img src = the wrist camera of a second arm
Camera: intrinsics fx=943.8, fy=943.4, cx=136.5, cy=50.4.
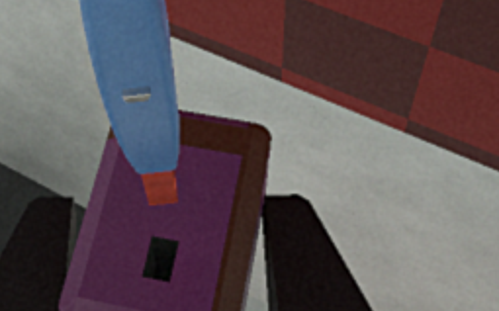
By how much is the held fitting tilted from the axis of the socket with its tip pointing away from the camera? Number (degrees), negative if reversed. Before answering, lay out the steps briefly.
If it were straight, the held fitting would be seen about 27° from end-on
It's seen about 22° from end-on
Its tail end leans 27 - 22 = 5° toward the camera, so its tip points away from the camera
Answer: +5
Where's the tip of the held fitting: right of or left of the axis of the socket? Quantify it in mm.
Right, 0.9 mm
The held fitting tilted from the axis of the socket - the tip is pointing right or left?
Right
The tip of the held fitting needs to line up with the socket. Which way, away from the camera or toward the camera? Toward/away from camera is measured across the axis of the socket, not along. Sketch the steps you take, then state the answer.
Tip at (161, 183), socket at (160, 258)
Gap along the axis ≈ 10.3 mm
Pushed straight in, it lands at (166, 227)
Its miss has a component of 30.3 px away from the camera
Scale that way ≈ 9.12 px/mm
Offset = 30.3 / 9.12 = 3.3 mm
Answer: Toward
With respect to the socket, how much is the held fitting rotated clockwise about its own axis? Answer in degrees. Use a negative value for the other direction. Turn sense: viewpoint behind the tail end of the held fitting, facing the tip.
-18
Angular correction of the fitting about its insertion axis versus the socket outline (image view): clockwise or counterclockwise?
clockwise
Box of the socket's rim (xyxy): [141, 235, 179, 282]
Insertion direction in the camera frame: [0.07, 0.56, 0.82]
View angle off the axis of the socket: 22°
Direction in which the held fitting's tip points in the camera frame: [0.10, 0.49, 0.87]
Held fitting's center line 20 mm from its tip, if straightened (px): (150, 67)
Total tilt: 6°
